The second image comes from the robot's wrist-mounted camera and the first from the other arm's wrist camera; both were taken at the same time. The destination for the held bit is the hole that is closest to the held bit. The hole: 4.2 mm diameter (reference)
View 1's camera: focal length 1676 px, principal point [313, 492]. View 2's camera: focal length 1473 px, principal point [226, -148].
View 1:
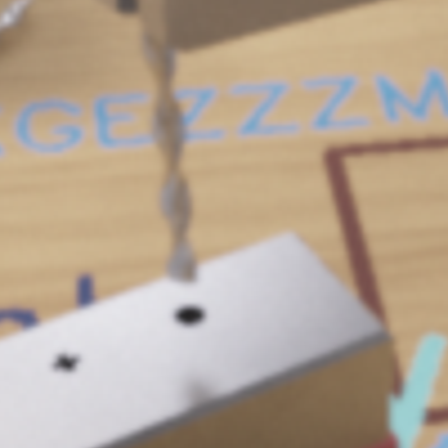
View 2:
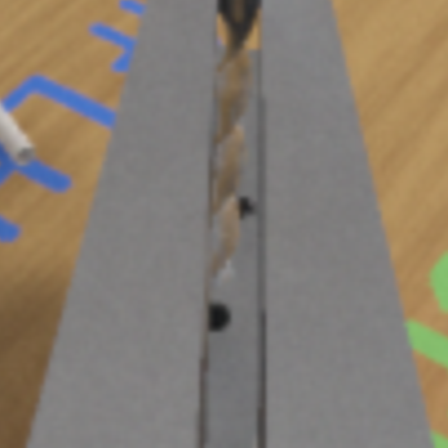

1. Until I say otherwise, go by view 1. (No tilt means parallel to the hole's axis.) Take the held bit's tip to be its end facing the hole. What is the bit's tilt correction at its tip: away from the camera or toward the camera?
The tip needs 2° away from the camera.
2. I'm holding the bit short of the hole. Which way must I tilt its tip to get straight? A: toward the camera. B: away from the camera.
B
